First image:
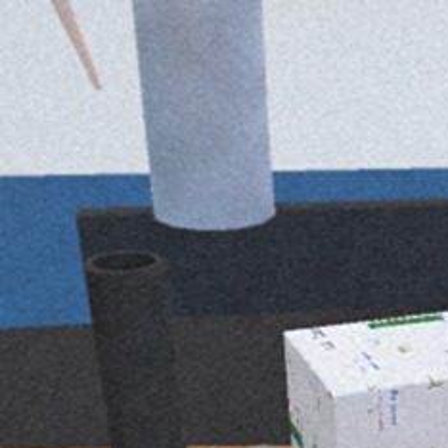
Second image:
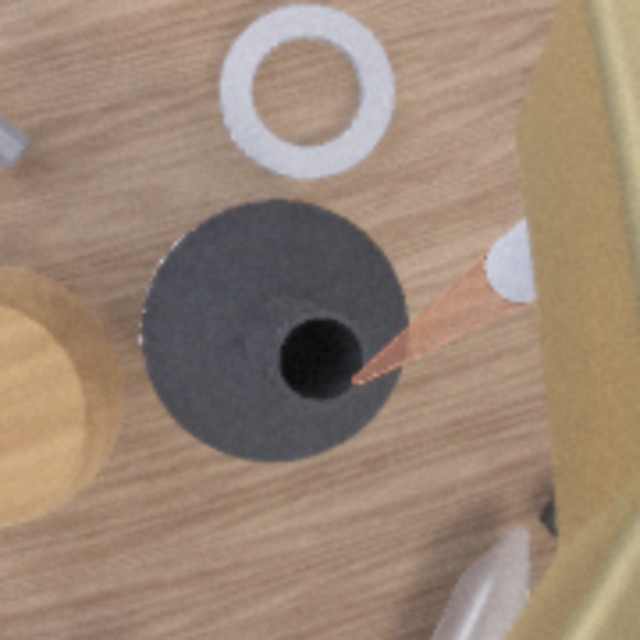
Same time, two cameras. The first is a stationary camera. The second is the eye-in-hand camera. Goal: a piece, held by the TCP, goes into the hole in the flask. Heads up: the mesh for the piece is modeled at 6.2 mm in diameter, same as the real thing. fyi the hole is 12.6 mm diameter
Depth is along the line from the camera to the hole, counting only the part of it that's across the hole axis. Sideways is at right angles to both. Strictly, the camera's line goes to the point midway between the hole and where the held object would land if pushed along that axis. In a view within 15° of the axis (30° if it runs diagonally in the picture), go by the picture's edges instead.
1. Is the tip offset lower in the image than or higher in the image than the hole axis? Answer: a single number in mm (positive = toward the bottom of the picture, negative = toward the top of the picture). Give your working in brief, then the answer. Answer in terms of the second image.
Tip at [357, 379], hole at [320, 359]
Gap along the axis ≈ 35.1 mm
Pushed straight in, it lands at [321, 358]
Its miss has a component of 0.7 px toward the top of the picture
Scale that way ≈ 6.61 px/mm
Offset = 0.7 / 6.61 = 0.1 mm
Answer: -0.1

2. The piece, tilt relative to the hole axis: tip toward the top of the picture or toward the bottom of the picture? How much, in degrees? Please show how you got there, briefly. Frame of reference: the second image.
Tip at [357, 379]
30 mm back along its center line: [443, 321]
If it were straight, that would be at [402, 406]
The difference has a component of 81.7 px toward the top of the picture
At about 9.76 px/mm, that's 81.7 / 9.76 = 8.4 mm
Its back end leans asin(8.4 / 30) = 16° that way, so its tip points toward the bottom of the picture
Answer: down, 16°

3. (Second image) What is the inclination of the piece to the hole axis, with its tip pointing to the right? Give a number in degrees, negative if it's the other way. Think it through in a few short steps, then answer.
Tip at [357, 379]
30 mm back along its center line: [443, 321]
If it were straight, that would be at [402, 406]
The difference has a component of 45.4 px to the right
At about 9.76 px/mm, that's 45.4 / 9.76 = 4.7 mm
Its back end leans asin(4.7 / 30) = 9° that way, so its tip points to the left
Answer: -9
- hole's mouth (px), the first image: [123, 261]
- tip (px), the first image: [99, 89]
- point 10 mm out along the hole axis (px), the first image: [116, 214]
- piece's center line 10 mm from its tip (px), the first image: [77, 39]
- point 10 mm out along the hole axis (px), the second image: [329, 364]
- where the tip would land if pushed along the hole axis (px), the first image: [122, 261]
